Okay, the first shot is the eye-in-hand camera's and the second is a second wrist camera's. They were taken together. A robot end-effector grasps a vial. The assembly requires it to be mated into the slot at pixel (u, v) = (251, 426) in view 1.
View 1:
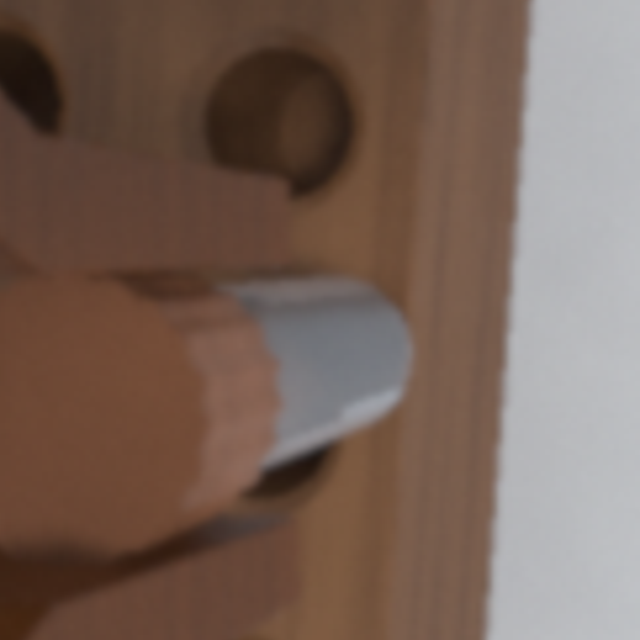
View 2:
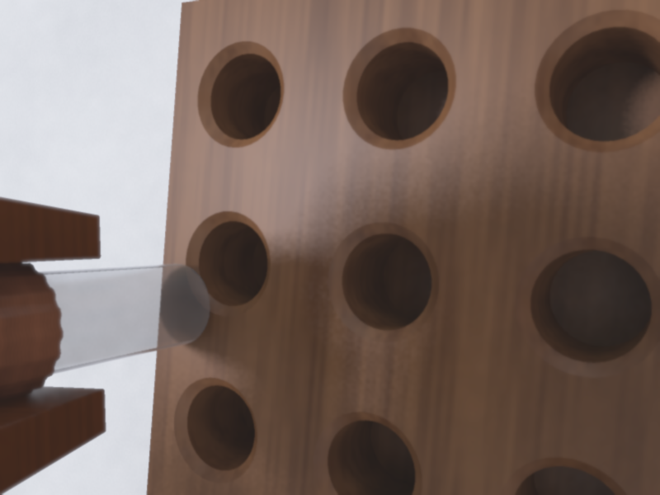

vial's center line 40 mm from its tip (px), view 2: [12, 327]
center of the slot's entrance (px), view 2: [226, 263]
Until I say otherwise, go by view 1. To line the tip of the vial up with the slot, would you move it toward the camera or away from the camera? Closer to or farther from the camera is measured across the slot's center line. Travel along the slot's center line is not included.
away
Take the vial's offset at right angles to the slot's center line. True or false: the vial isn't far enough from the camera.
True
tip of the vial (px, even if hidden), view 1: [339, 353]
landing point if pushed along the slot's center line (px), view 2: [184, 303]
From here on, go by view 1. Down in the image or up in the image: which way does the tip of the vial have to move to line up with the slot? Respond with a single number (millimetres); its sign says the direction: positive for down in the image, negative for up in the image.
4.6
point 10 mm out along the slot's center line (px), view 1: [209, 443]
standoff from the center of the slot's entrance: 1.3 mm
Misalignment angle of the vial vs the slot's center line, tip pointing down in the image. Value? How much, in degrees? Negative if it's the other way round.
1
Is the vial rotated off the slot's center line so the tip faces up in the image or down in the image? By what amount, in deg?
down, 1°
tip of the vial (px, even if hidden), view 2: [180, 303]
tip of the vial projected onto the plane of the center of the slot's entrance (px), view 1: [344, 351]
